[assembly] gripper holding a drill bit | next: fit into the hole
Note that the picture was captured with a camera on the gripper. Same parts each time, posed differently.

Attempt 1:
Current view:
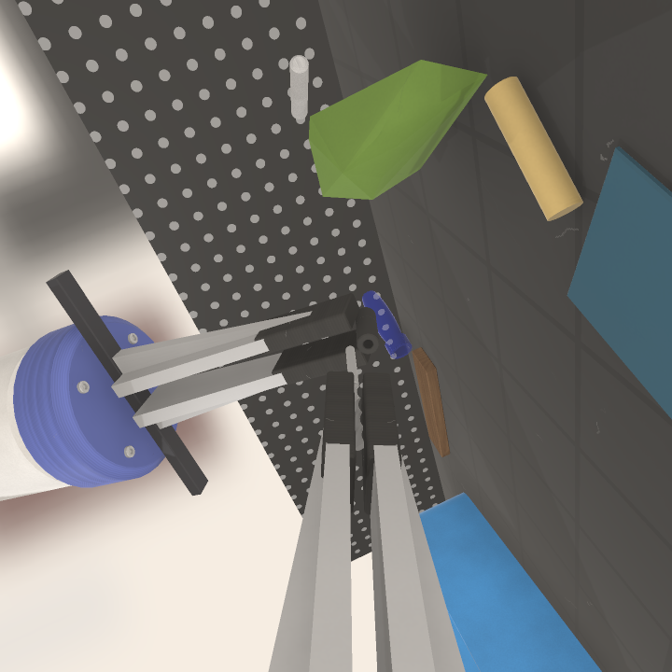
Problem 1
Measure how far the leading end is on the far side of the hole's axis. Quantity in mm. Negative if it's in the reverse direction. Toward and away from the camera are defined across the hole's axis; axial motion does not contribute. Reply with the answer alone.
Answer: +1

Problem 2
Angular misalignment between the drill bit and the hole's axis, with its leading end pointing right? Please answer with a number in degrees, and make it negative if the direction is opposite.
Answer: -2

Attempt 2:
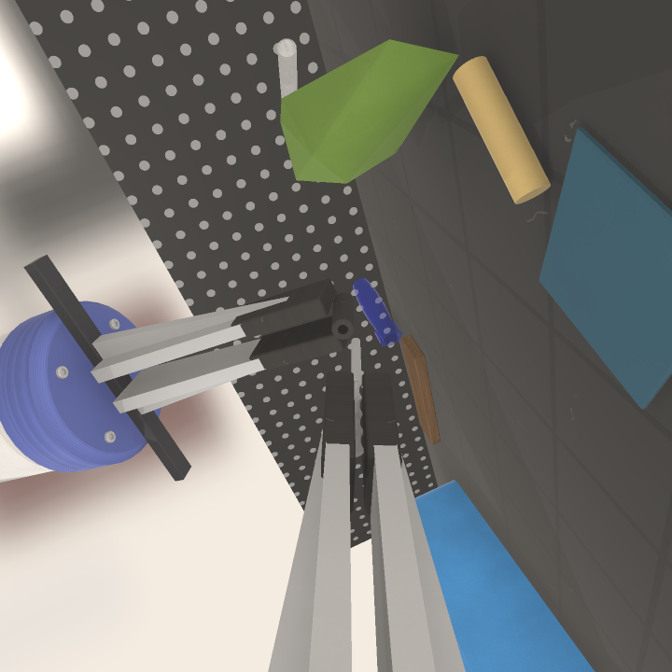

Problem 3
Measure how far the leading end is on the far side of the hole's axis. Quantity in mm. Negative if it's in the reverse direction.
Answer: +3

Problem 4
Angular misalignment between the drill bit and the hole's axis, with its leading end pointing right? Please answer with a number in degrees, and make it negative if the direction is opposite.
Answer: 0

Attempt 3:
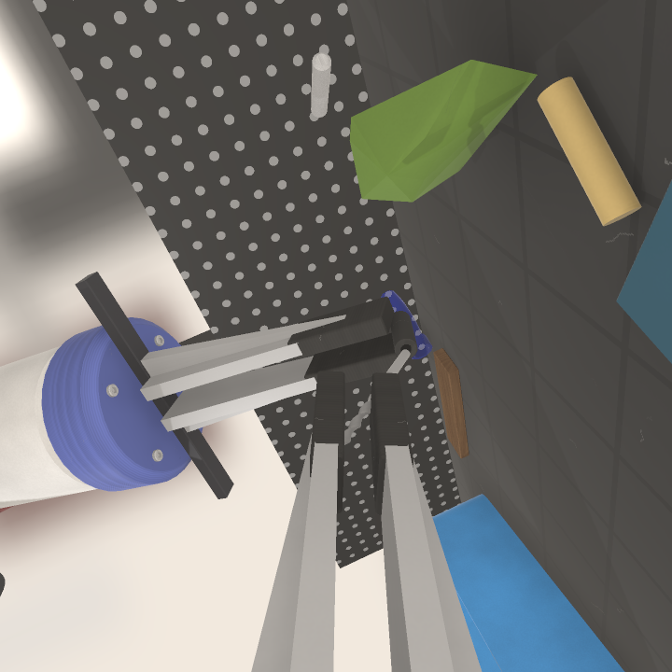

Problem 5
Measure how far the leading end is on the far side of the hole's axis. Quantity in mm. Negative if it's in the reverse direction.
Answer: +1

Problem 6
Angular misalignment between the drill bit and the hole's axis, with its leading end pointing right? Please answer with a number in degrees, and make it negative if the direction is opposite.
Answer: +21

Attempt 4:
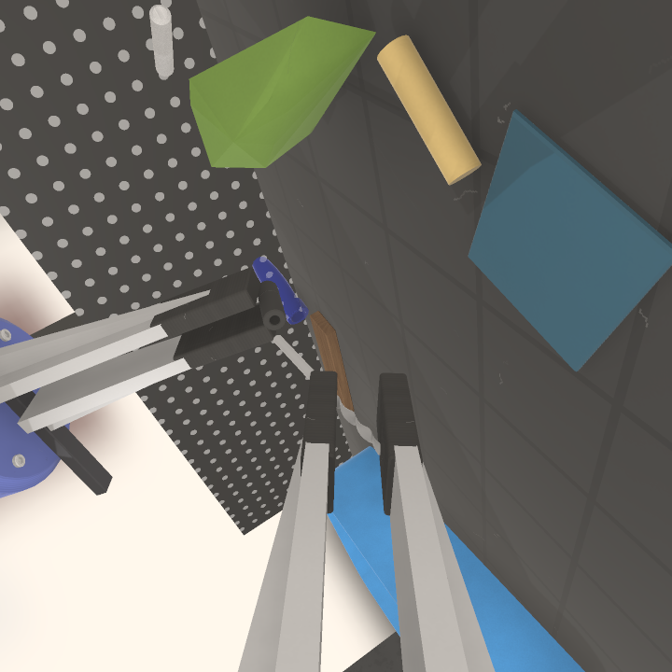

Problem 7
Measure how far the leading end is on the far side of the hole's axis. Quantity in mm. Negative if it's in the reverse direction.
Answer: +4

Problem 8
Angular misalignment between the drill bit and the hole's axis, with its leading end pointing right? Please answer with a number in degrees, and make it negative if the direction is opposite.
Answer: -20

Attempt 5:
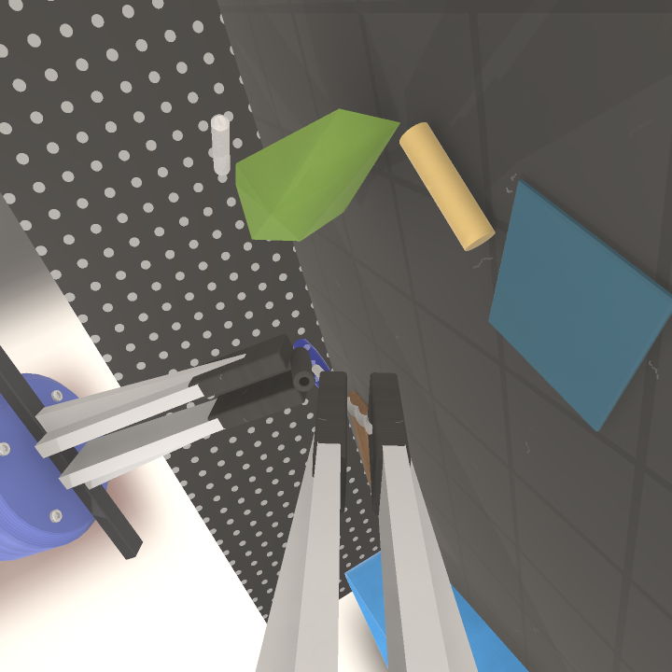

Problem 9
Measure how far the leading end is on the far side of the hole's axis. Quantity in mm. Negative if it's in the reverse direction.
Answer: -5

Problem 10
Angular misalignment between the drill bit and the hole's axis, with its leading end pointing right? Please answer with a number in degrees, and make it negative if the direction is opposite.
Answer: -10

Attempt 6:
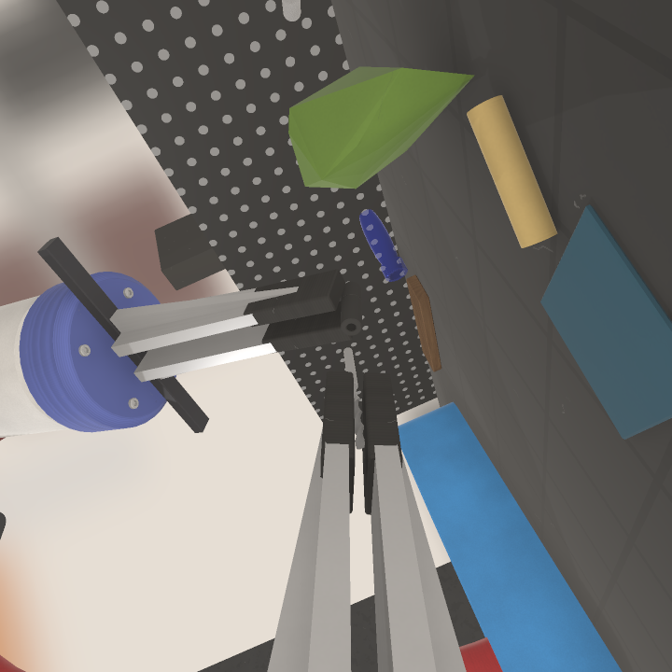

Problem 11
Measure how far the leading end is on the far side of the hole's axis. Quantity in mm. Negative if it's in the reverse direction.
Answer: +1

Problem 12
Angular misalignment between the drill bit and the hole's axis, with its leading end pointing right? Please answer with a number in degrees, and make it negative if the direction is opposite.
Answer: -4

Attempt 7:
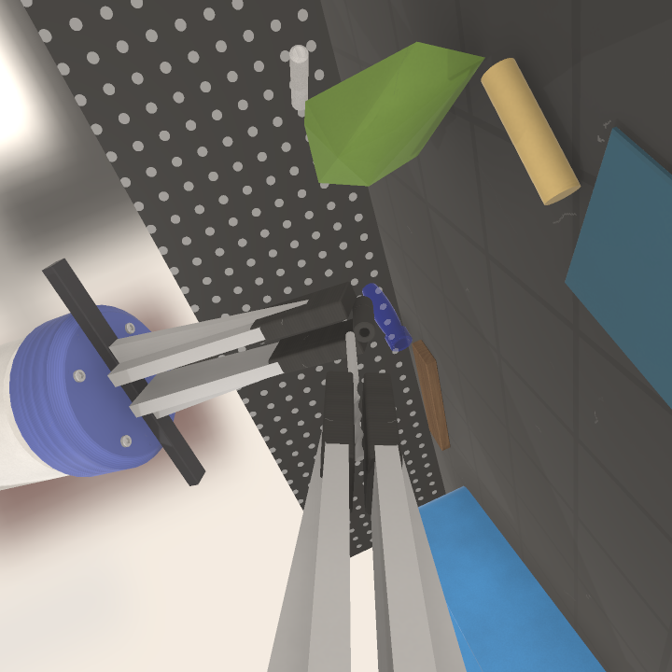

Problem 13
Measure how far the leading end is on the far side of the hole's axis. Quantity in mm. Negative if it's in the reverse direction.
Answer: -1

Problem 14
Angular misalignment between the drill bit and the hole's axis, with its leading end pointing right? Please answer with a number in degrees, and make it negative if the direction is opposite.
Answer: -2
